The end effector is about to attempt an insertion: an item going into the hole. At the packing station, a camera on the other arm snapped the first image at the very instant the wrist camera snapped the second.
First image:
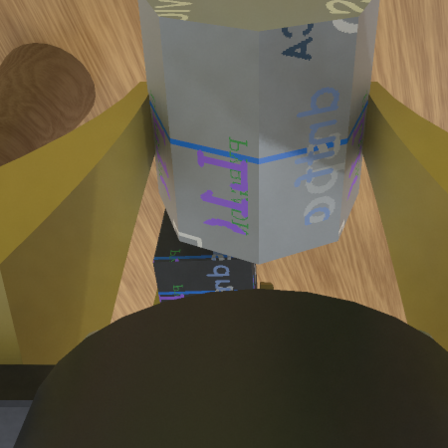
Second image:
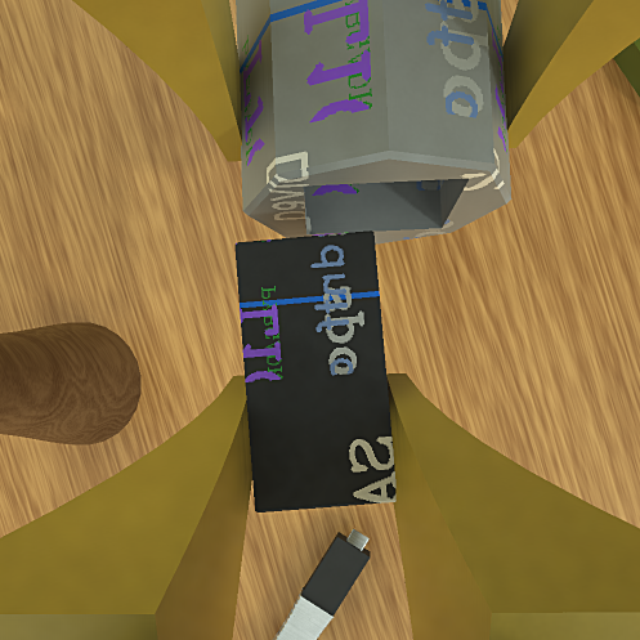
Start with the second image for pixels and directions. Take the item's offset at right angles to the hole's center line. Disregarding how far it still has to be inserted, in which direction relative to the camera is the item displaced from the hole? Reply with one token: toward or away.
toward
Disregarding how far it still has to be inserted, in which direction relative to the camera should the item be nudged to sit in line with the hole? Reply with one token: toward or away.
away
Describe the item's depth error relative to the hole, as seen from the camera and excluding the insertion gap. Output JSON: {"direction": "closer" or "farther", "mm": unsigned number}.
{"direction": "closer", "mm": 2.9}
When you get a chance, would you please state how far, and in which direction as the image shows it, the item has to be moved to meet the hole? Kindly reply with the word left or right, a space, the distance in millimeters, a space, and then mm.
right 16.7 mm
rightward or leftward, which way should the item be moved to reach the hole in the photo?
rightward
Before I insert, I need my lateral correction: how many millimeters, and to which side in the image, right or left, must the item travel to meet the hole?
16.7 mm, right
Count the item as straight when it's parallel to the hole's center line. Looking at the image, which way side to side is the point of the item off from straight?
Left
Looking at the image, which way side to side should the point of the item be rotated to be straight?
Right
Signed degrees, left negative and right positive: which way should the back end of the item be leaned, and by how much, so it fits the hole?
-2.4°
